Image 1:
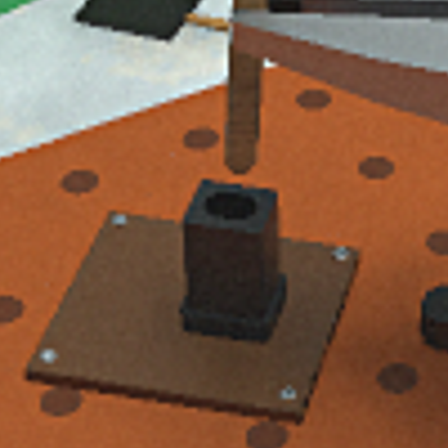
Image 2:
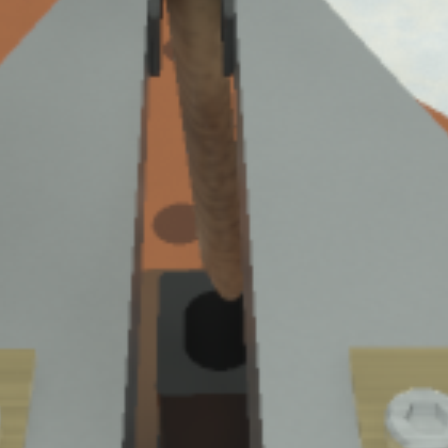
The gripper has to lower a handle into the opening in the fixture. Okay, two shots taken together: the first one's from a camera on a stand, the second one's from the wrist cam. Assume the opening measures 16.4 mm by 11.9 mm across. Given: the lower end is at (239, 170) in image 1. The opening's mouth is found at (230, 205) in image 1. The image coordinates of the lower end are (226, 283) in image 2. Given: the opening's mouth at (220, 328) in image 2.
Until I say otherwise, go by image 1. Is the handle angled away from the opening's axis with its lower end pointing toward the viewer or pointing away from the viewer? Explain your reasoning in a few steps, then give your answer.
If it were straight, the handle would be seen about 50° from end-on
It's seen about 46° from end-on
Its upper end leans 50 - 46 = 4° toward the viewer, so its lower end points away from the viewer
Answer: away
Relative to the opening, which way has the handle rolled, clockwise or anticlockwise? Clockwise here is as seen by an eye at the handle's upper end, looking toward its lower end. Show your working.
Across its lower end, its midline runs from (229, 170) to (249, 169)
Matched to the opening, that would run from (230, 168) to (249, 172)
So it's rolled about 21° anticlockwise
Answer: anticlockwise
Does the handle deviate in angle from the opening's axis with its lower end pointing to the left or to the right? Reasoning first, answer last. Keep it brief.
Lower end at (239, 170)
50 mm back along its center line: (246, 43)
If it were straight, that would be at (235, 35)
The difference has a component of 11.3 px to the right
At about 3.58 px/mm, that's 11.3 / 3.58 = 3.2 mm
Its upper end leans asin(3.2 / 50) = 4° that way, so its lower end points to the left
Answer: left
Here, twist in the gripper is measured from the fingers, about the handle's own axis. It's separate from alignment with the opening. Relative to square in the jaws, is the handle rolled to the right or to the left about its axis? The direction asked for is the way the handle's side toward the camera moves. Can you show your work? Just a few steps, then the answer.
Across its lower end, its midline runs from (229, 170) to (249, 169)
Square in the fingers, that would run from (230, 168) to (249, 172)
So it's rolled about 22° to the right
Answer: right
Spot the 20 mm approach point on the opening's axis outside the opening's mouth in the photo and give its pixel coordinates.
(228, 154)
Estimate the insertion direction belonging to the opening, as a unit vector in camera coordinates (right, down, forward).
[-0.08, 0.83, 0.55]
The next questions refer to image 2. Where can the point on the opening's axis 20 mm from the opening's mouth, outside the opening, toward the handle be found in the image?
(216, 240)
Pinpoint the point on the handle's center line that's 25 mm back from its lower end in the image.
(213, 172)
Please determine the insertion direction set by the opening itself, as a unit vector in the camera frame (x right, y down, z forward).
[0.04, 0.83, 0.55]
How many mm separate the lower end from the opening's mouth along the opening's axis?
13.6 mm
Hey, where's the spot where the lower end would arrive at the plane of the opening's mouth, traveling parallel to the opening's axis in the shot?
(228, 342)
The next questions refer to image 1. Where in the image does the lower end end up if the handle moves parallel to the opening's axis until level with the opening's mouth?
(241, 204)
